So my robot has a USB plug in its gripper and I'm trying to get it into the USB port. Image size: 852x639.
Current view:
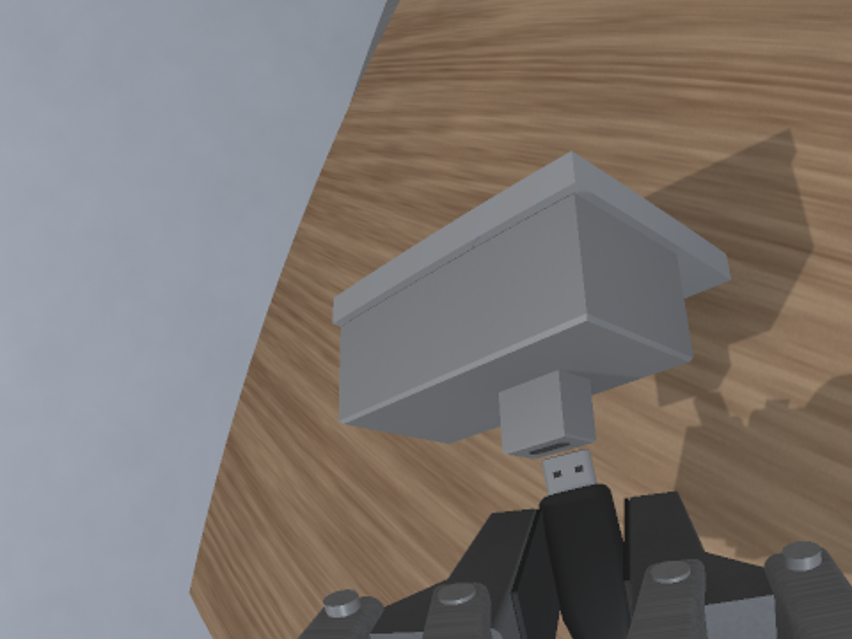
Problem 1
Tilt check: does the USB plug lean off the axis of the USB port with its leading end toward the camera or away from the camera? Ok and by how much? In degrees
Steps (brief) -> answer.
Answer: If it were straight, the USB plug would be seen about 77° from end-on
It's seen about 67° from end-on
Its rear end leans 77 - 67 = 10° toward the camera, so its leading end points away from the camera
Final answer: away, 10°

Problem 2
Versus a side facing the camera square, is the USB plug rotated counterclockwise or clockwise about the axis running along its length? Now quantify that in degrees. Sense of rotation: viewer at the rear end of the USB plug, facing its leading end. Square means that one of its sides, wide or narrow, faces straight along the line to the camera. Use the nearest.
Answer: counterclockwise, 5°

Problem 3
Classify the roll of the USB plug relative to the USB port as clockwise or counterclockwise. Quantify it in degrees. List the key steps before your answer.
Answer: Across its leading end, its midline runs from [541, 462] to [589, 450]
Matched to the USB port, that would run from [548, 465] to [583, 446]
So it's rolled about 32° clockwise
Final answer: clockwise, 32°

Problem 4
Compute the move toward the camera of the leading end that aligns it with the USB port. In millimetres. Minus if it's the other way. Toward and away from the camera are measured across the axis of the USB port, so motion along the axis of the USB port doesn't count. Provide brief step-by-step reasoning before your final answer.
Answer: Leading end at [565, 456], USB port at [549, 448]
Gap along the axis ≈ 1.8 mm
Pushed straight in, it lands at [564, 445]
Its miss has a component of 1.5 px toward the camera
Scale that way ≈ 1.42 px/mm
Offset = 1.5 / 1.42 = 1.1 mm
Final answer: -1.1
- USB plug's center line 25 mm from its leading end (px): [598, 601]
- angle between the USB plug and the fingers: 51°
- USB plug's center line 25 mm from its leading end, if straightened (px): [581, 606]
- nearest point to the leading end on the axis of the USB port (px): [550, 458]
